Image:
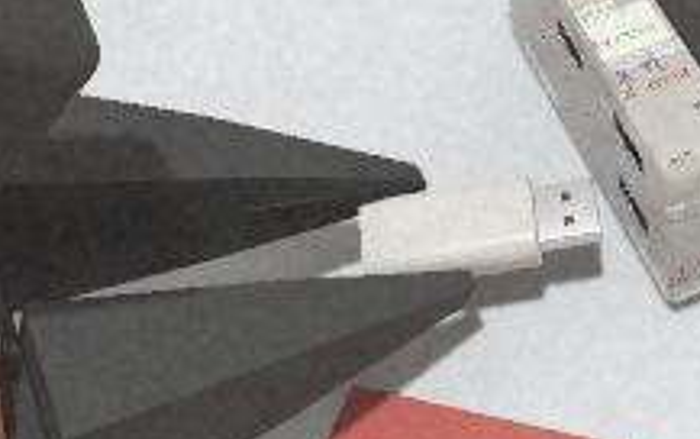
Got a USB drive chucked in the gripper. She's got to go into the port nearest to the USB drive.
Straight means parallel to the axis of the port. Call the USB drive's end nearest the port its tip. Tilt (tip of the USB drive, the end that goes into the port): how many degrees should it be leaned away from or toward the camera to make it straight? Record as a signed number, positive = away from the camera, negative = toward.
11°

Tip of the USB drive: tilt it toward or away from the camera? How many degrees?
Away, 11°

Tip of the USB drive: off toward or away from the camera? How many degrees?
Toward, 11°

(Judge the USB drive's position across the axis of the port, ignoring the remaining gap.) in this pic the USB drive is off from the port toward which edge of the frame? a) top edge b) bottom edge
a

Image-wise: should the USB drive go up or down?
Down

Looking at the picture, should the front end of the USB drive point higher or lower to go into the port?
higher

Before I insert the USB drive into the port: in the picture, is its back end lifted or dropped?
Lifted
